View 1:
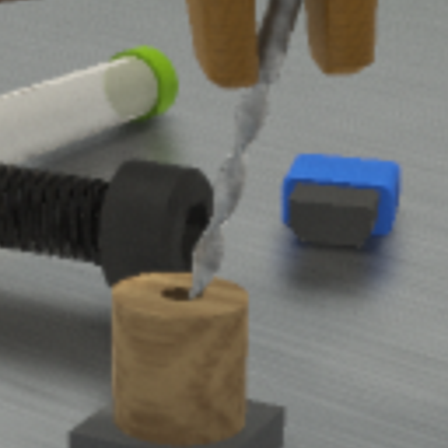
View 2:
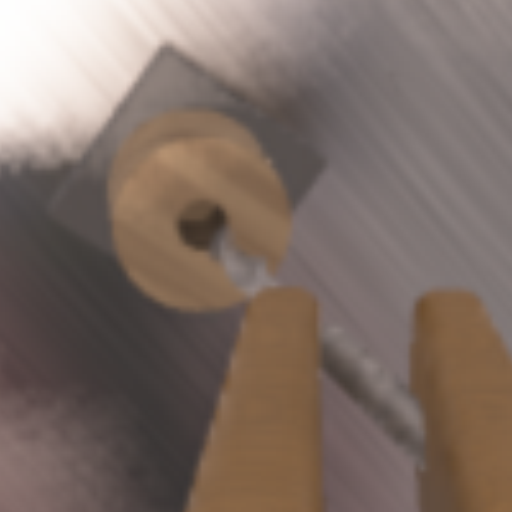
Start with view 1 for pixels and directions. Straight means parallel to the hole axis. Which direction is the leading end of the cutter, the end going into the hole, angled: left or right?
left
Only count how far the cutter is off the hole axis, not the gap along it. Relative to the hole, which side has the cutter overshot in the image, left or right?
Right
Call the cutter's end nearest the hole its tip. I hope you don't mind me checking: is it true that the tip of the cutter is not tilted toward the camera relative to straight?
Yes
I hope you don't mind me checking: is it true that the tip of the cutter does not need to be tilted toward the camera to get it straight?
No
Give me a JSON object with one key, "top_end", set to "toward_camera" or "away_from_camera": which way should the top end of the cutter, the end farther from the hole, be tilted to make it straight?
{"top_end": "away_from_camera"}
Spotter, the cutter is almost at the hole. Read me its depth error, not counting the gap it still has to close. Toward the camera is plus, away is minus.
+1 mm
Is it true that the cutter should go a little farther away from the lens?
Yes
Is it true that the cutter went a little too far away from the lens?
No
